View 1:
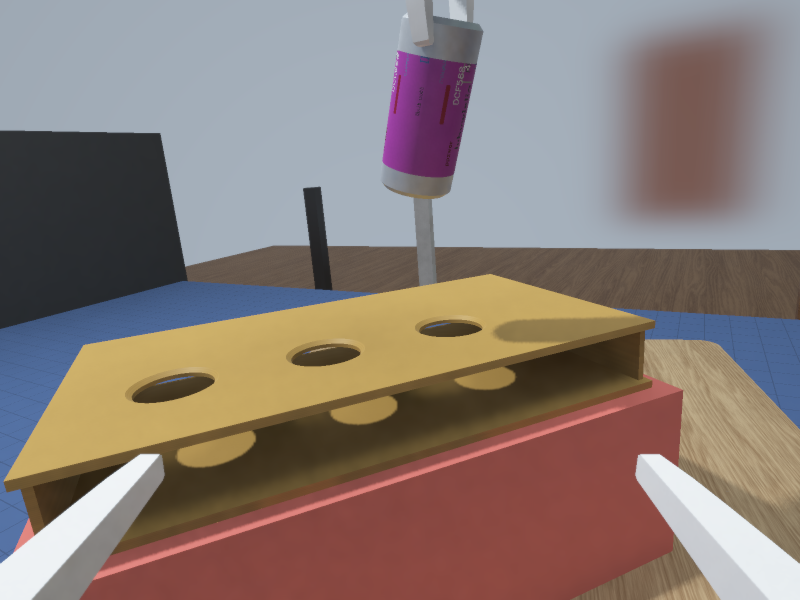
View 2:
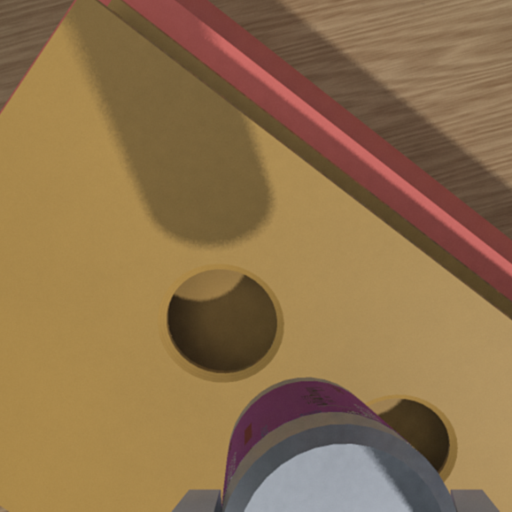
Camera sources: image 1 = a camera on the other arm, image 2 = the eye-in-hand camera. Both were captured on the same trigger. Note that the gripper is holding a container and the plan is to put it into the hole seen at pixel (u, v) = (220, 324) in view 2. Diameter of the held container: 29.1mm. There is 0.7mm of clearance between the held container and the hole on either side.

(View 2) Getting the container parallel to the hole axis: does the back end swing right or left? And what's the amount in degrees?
Left, 2°
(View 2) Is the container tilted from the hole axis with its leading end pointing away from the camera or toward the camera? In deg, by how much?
Away, 20°
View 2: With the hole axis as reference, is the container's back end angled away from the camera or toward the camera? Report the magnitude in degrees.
Toward, 20°
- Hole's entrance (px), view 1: [450, 325]
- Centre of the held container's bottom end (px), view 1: [414, 188]
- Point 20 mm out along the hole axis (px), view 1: [448, 284]
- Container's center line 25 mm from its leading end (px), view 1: [425, 125]
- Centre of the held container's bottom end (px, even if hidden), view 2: [304, 452]
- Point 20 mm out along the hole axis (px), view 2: [209, 352]
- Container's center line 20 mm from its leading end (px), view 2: [313, 474]
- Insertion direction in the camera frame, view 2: [0.00, -0.26, 0.97]
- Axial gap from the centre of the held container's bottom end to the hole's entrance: 66.5 mm
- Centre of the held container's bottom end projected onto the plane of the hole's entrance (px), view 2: [313, 328]
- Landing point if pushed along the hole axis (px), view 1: [425, 342]
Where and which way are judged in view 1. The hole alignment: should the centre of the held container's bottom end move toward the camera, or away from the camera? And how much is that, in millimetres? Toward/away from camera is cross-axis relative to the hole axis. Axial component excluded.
Away, 22.2 mm
